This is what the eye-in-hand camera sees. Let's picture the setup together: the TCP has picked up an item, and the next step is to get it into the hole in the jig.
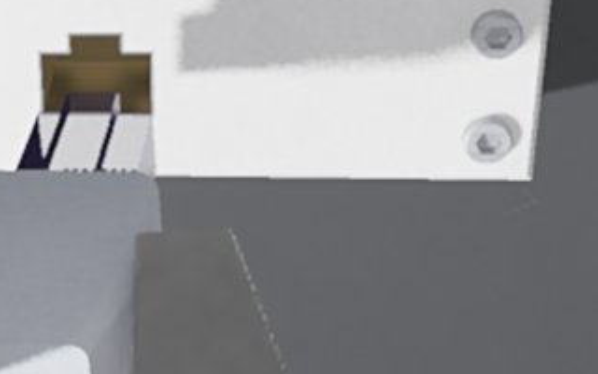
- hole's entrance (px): [96, 83]
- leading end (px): [98, 138]
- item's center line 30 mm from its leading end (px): [40, 319]
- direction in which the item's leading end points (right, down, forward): [0.16, -0.48, 0.86]
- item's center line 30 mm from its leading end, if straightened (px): [69, 296]
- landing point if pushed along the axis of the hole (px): [108, 79]
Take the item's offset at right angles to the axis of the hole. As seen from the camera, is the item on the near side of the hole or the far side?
near
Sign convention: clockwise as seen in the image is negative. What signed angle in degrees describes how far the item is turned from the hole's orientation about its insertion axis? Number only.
2.7
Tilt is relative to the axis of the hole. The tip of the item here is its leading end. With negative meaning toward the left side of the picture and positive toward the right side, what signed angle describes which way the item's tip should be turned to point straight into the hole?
-3.9°
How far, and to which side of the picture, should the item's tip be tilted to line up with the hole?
3.9° to the left
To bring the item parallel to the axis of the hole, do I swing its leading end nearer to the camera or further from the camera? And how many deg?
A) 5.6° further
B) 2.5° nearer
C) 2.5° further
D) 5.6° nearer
A
